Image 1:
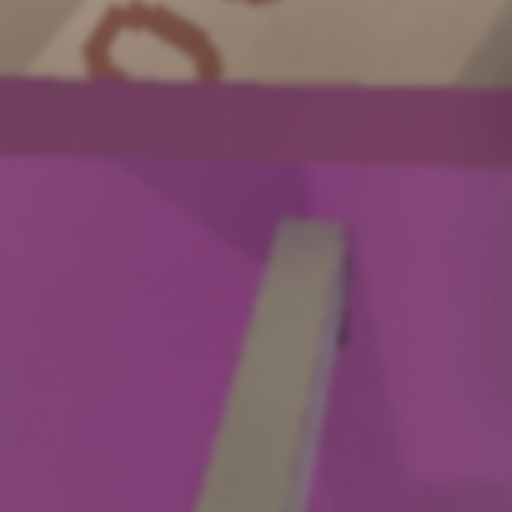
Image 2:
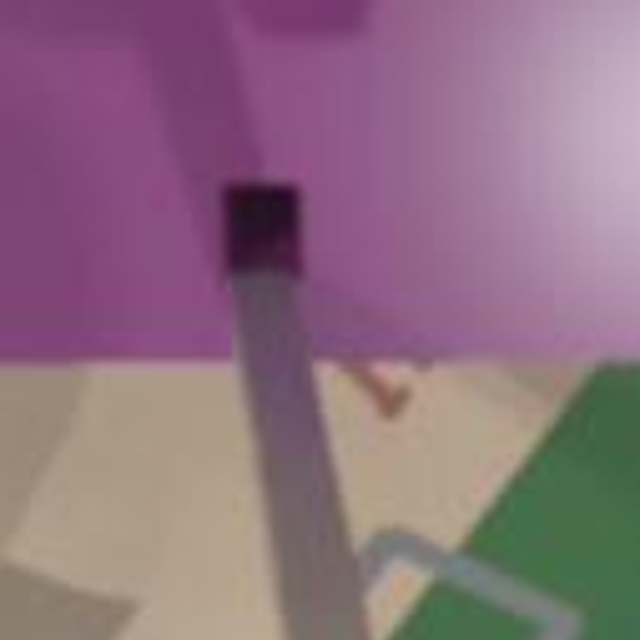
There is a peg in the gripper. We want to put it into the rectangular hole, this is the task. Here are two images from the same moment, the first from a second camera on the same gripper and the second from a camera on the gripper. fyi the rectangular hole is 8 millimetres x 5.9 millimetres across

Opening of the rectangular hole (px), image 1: [307, 300]
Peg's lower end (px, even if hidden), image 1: [312, 262]
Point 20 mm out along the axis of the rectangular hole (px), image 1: [314, 437]
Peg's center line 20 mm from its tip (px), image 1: [280, 395]
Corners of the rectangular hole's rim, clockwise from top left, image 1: [270, 251], [347, 253], [344, 349], [268, 347]
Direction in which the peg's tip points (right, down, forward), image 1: [0.17, -0.21, 0.96]
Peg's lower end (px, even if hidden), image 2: [262, 311]
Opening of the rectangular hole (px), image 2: [262, 234]
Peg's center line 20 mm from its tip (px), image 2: [290, 458]
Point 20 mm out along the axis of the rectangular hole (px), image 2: [253, 374]
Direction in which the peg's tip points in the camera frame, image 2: [-0.16, -0.66, 0.74]
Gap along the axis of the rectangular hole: 3.3 mm
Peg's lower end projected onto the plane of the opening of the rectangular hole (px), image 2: [263, 290]
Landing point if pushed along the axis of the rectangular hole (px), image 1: [311, 243]
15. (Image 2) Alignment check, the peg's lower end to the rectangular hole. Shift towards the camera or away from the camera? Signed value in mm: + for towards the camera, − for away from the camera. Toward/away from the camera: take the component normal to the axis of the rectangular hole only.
4.7
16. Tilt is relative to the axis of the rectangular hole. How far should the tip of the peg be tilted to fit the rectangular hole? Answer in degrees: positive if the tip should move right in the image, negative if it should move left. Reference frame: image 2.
+7°
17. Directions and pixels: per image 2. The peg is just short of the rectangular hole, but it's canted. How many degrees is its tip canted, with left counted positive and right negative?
+7°
